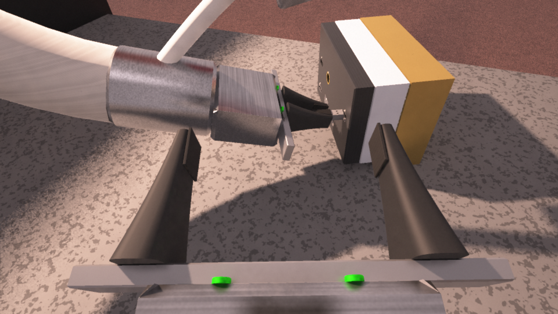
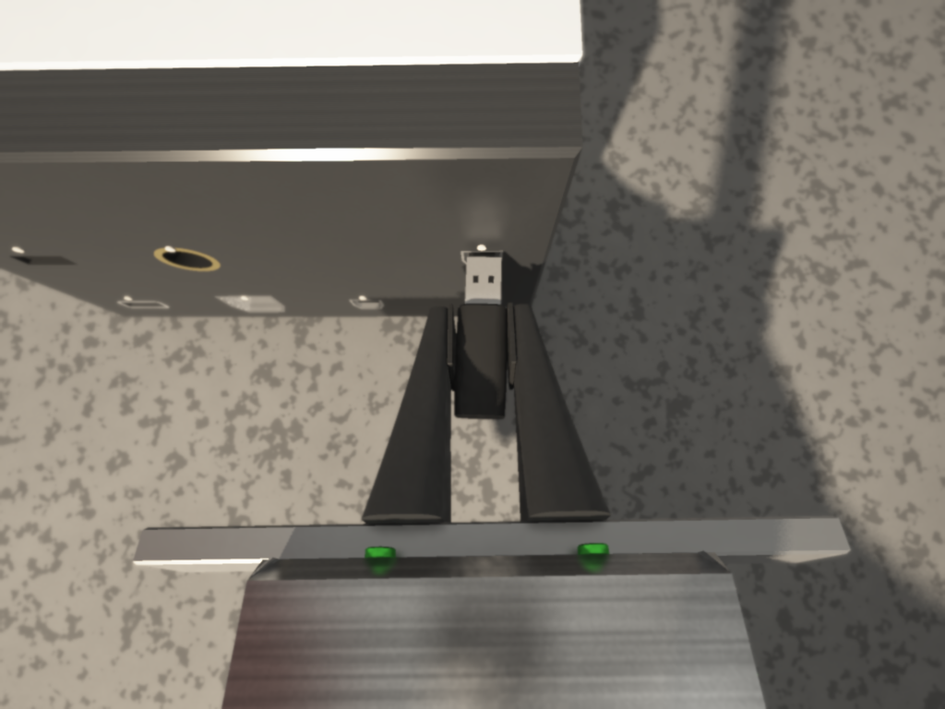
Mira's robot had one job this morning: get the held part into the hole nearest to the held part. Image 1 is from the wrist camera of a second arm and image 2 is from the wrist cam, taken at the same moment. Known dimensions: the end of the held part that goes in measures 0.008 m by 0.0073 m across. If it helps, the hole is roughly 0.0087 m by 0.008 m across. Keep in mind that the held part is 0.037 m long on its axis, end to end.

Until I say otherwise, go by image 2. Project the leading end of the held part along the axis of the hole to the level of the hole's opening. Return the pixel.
[484, 254]

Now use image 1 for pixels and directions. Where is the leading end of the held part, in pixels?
[342, 114]

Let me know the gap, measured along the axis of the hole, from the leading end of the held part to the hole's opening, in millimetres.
2.1 mm

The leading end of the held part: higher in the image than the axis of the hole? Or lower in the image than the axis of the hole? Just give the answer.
Higher

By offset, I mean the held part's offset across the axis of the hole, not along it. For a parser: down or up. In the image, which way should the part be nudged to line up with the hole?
down

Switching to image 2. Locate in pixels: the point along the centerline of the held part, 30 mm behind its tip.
[480, 386]

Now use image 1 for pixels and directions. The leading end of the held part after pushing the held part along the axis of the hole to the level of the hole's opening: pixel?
[344, 114]

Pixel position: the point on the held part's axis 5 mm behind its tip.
[337, 115]

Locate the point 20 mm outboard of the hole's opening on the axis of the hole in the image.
[324, 118]

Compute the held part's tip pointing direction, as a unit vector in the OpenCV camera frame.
[1.00, -0.07, 0.03]

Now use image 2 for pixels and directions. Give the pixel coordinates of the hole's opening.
[481, 258]

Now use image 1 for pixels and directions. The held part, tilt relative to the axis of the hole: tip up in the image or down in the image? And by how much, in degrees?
Down, 1.8°

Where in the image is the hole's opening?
[344, 116]

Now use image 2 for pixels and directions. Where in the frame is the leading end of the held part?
[484, 262]

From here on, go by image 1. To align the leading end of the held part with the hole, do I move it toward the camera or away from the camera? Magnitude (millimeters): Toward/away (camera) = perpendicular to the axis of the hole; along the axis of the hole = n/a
Away, 2.1 mm

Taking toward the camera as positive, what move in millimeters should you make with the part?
-2.1 mm

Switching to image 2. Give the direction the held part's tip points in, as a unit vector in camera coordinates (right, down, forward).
[0.03, -0.97, 0.23]

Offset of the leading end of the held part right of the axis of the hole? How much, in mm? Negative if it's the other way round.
0.6
